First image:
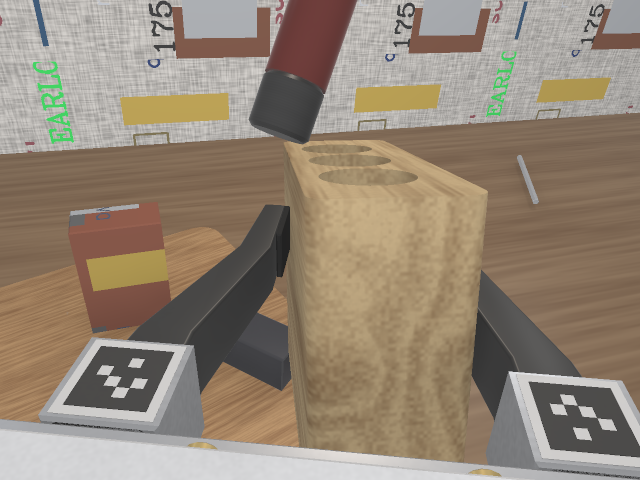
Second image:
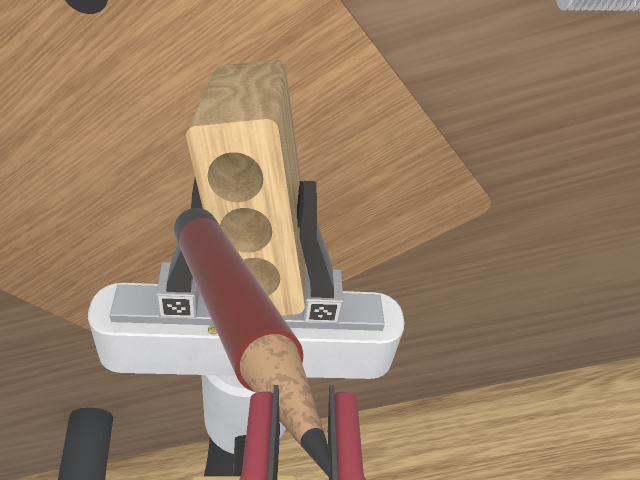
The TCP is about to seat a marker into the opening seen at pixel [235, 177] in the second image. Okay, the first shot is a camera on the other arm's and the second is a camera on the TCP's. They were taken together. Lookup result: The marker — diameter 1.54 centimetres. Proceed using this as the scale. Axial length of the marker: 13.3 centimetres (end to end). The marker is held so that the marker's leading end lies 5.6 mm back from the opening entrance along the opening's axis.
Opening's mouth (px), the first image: (336, 148)
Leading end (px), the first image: (277, 134)
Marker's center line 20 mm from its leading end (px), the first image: (304, 54)
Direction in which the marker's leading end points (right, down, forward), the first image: [-0.33, 0.94, 0.07]
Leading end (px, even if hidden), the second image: (195, 227)
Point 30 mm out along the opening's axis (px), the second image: (225, 221)
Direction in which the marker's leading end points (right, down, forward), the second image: [-0.35, -0.32, 0.88]
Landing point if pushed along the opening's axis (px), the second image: (197, 219)
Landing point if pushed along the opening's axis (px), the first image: (278, 157)
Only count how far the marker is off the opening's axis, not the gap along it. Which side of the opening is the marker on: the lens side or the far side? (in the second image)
the far side
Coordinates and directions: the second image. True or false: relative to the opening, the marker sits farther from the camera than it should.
True
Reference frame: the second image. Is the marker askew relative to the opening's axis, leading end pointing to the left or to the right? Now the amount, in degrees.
15 degrees left
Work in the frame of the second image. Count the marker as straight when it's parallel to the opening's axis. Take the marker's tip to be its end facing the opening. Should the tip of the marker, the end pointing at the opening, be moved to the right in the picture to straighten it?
Yes
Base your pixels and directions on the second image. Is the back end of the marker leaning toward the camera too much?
Yes
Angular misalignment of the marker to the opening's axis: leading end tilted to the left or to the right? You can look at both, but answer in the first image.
Left
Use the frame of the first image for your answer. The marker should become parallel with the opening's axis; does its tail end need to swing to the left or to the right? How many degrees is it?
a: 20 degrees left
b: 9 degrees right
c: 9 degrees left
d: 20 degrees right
a
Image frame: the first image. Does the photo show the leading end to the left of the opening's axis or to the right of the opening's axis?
Left
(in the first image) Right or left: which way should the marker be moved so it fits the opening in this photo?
right
